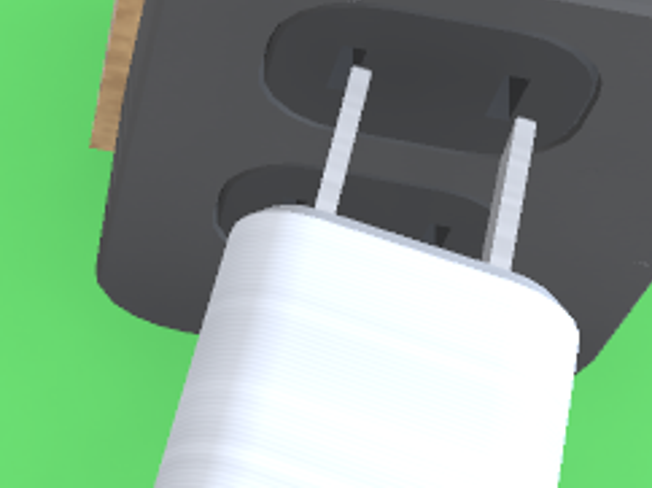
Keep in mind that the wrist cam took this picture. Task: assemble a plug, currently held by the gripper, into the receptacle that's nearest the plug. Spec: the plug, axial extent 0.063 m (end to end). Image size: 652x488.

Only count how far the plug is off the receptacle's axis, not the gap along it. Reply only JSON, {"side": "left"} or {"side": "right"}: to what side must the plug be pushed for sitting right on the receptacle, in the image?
{"side": "left"}
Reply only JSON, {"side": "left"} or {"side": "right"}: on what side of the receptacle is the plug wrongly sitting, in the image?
{"side": "right"}
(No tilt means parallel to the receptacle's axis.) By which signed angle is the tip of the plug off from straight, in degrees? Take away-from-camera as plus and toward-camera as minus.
+4.7°
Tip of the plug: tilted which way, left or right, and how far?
9.2° to the right
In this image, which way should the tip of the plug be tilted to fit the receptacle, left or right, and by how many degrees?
Left, 9.2 degrees
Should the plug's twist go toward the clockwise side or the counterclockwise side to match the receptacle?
clockwise
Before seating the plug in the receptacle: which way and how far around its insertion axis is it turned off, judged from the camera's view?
counterclockwise 3.2°
